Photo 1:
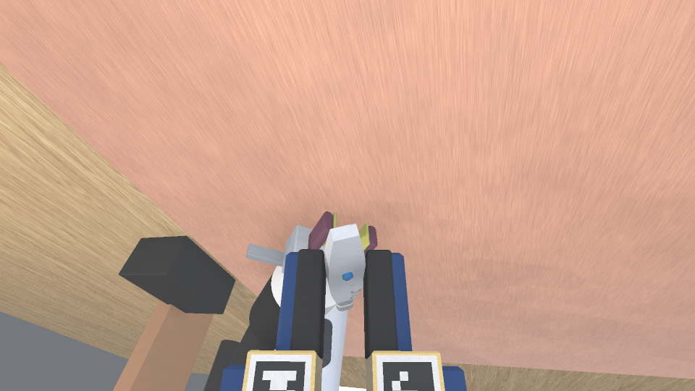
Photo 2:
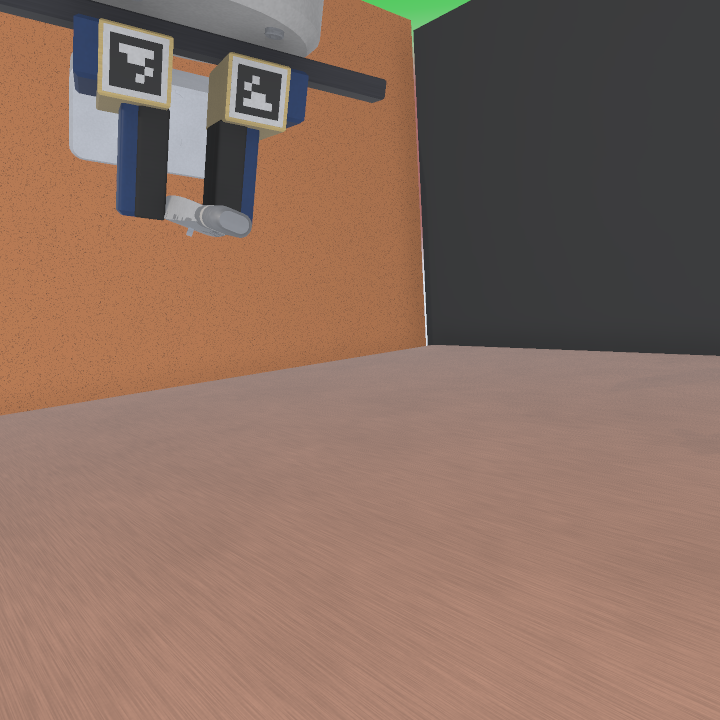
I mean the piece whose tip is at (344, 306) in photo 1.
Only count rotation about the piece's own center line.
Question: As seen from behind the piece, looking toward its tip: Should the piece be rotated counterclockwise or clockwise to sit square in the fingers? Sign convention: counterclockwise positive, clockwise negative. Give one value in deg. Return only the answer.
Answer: -15
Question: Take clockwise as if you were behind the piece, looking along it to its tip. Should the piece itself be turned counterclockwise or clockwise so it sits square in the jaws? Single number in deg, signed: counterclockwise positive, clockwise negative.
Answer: -15
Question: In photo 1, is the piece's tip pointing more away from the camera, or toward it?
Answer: Away
